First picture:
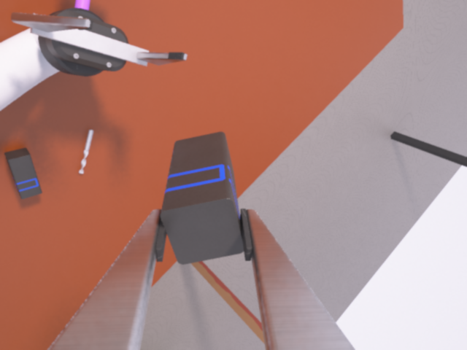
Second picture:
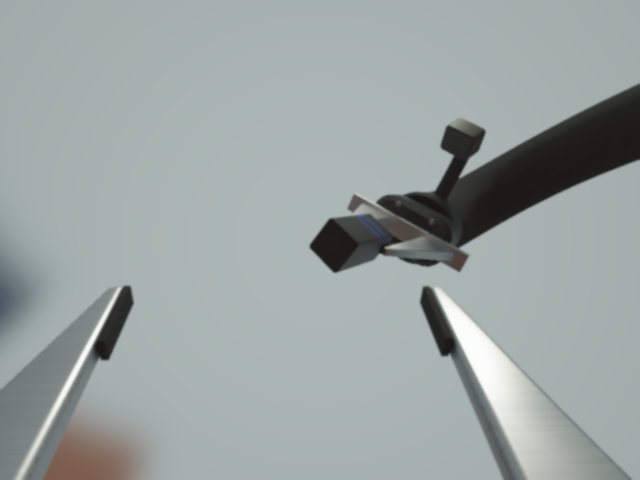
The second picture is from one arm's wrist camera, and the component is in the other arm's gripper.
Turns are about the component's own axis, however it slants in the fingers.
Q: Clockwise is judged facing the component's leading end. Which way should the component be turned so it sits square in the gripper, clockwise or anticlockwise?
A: anticlockwise
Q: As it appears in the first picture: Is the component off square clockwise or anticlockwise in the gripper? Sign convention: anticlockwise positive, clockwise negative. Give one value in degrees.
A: +14
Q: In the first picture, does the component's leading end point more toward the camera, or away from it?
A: away
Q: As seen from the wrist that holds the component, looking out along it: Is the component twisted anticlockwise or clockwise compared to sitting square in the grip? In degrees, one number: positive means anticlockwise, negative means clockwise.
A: +14
